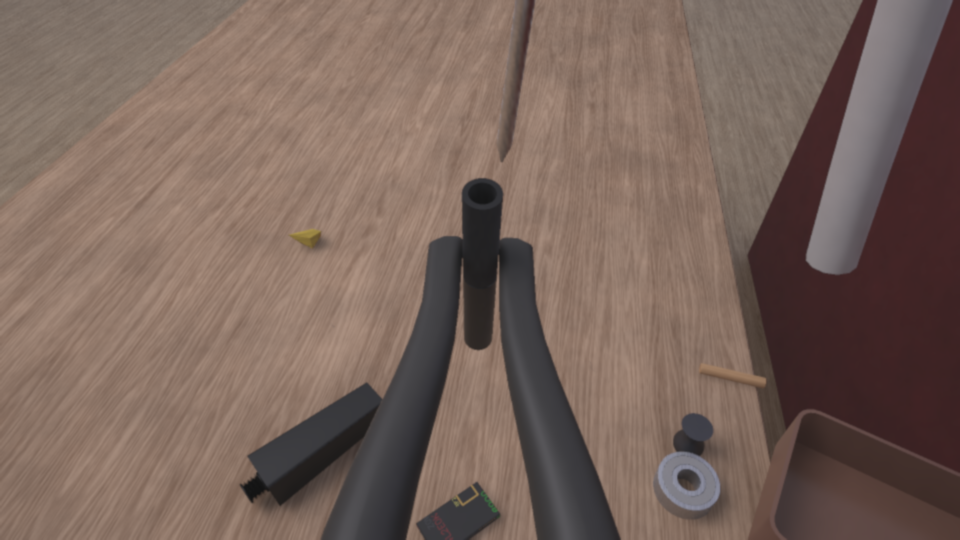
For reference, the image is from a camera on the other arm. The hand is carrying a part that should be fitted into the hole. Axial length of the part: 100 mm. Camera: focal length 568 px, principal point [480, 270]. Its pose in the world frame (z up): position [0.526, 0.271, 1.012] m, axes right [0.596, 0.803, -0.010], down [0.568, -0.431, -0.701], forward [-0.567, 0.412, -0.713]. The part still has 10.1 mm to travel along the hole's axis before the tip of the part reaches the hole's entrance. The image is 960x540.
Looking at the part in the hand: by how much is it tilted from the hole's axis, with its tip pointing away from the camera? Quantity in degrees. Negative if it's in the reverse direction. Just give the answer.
-4
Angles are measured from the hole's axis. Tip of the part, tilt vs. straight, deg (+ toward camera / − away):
4°
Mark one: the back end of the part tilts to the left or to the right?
right
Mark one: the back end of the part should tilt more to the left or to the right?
left
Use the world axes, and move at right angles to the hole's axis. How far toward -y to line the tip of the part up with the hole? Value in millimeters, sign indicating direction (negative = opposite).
1.5
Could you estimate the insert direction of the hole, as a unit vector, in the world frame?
[-0.17, 0.09, -0.98]
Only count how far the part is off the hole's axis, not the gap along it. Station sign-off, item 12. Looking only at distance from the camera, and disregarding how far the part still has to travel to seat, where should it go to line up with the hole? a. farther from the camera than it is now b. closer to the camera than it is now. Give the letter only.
a
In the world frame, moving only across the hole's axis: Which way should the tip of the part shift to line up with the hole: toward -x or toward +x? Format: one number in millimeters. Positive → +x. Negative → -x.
-3.2
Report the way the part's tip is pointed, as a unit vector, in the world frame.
[-0.15, 0.00, -0.99]
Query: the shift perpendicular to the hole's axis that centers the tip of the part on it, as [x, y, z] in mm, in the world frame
[-3.2, -1.5, 0.4]
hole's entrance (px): [482, 193]
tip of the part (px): [501, 161]
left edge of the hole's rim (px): [468, 192]
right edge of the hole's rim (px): [496, 194]
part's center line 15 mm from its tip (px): [512, 86]
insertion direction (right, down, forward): [-0.02, 0.56, 0.83]
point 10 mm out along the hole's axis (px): [483, 155]
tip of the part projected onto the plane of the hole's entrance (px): [499, 200]
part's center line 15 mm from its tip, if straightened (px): [506, 90]
